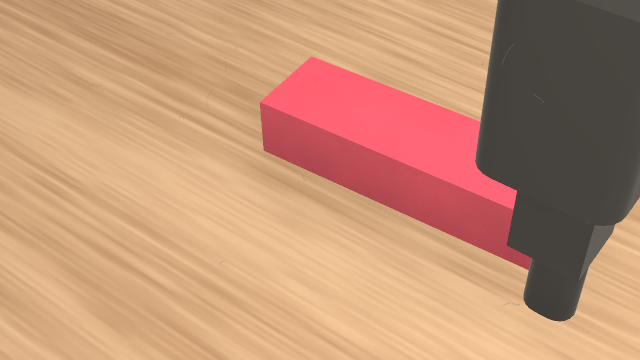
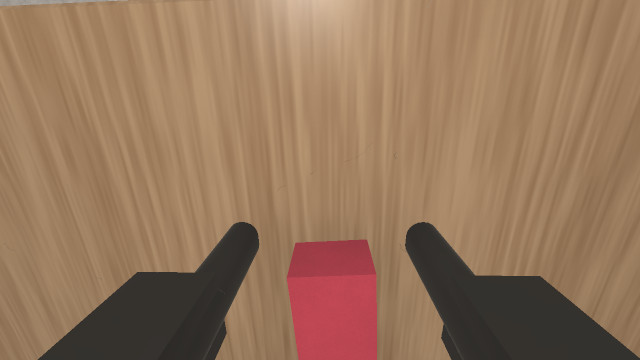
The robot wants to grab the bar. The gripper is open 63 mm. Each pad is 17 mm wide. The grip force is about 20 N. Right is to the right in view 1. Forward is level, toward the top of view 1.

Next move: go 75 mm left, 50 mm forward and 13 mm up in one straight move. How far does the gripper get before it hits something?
All the way
